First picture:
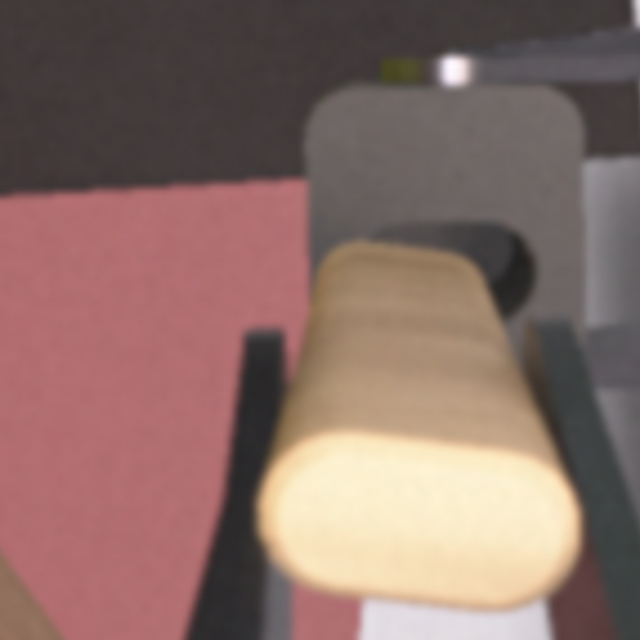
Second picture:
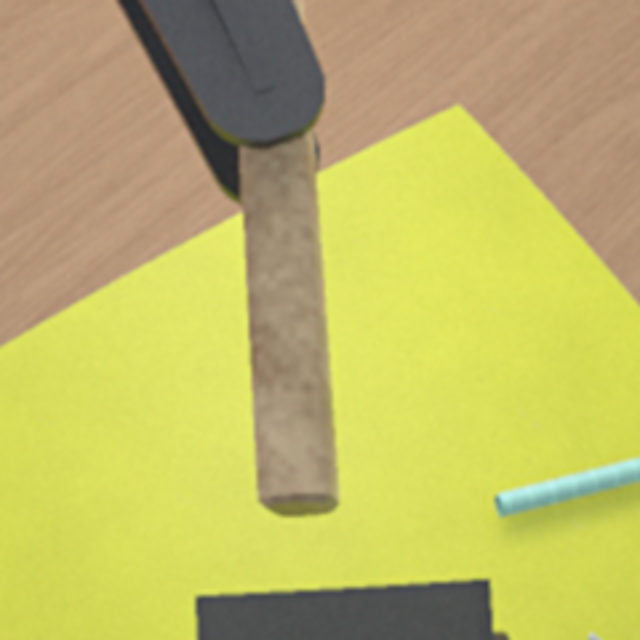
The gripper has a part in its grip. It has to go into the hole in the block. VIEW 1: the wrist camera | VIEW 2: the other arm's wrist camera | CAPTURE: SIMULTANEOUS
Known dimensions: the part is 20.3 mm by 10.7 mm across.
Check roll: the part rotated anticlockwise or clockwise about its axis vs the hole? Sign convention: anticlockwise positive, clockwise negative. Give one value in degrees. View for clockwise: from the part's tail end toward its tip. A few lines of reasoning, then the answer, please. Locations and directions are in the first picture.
Across its tip, its midline runs from x=326, y=280 to x=474, y=300
Matched to the hole, that would run from x=325, y=292 to x=474, y=288
So it's rolled about 9° clockwise
Answer: -9

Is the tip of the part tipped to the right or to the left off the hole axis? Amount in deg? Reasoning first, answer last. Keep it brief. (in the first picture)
Tip at x=400, y=290
50 mm back along its center line: x=408, y=379
If it were straight, that would be at x=418, y=375
The difference has a component of 10.7 px to the left
At about 11.21 px/mm, that's 10.7 / 11.21 = 1.0 mm
Its tail end leans asin(1.0 / 50) = 1° that way, so its tip points to the right
Answer: Right, 1°

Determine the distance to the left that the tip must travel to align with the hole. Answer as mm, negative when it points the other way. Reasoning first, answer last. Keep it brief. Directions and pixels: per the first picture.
Tip at x=400, y=290, hole at x=447, y=275
Gap along the axis ≈ 12.0 mm
Pushed straight in, it lands at x=397, y=276
Its miss has a component of 50.5 px to the left
Scale that way ≈ 7.89 px/mm
Offset = 50.5 / 7.89 = 6.4 mm
Answer: -6.4

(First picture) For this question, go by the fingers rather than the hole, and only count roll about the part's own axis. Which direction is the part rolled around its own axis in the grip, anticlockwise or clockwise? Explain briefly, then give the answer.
Across its tip, its midline runs from x=326, y=280 to x=474, y=300
Square in the fingers, that would run from x=325, y=293 to x=474, y=287
So it's rolled about 10° clockwise
Answer: Clockwise

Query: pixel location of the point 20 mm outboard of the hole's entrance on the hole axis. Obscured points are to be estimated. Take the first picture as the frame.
x=458, y=300

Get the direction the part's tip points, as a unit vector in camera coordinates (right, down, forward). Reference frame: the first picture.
[0.04, -0.03, 1.00]

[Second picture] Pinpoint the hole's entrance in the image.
x=305, y=591

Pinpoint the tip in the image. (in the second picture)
x=300, y=510

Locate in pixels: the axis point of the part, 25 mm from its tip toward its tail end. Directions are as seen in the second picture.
x=290, y=345

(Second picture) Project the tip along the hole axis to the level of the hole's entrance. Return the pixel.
x=305, y=592

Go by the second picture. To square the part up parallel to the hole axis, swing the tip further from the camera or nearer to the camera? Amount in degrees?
Further, 1°

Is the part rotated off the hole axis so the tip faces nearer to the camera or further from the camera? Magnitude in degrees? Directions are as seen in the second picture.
Nearer, 1°
